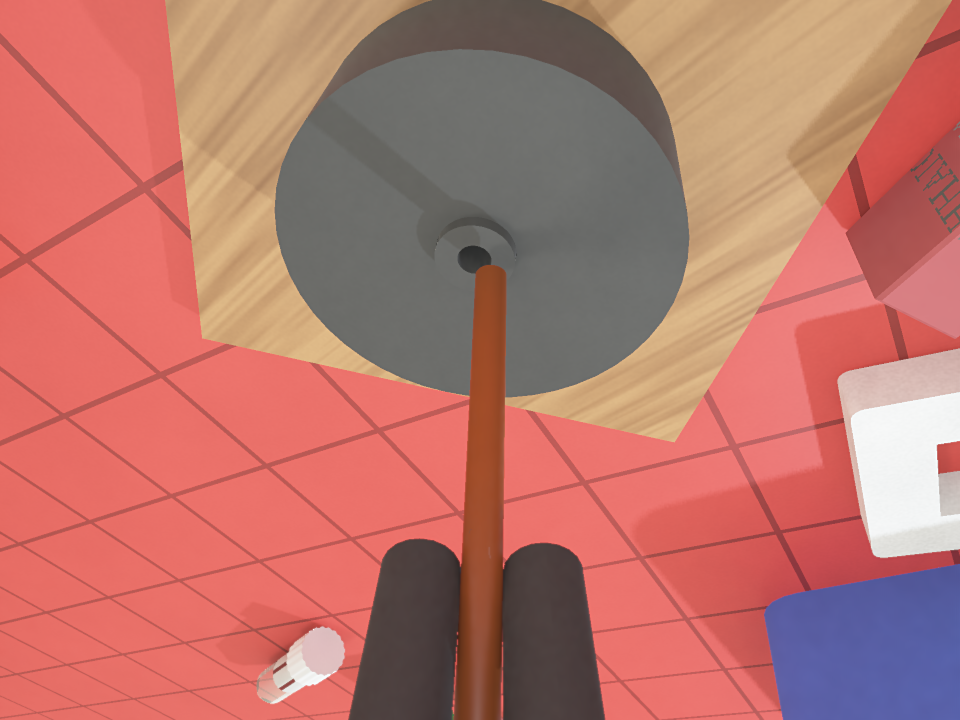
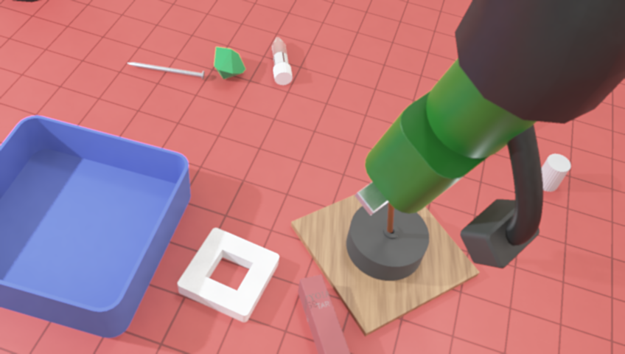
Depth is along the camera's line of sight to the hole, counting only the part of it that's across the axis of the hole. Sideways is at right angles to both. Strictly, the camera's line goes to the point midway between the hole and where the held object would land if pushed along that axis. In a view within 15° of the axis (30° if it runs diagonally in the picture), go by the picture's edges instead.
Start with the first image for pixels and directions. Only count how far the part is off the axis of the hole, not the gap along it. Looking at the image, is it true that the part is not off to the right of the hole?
No
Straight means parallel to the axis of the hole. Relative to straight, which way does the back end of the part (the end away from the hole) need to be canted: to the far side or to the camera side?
Camera side
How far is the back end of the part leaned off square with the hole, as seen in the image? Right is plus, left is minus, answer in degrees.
6°
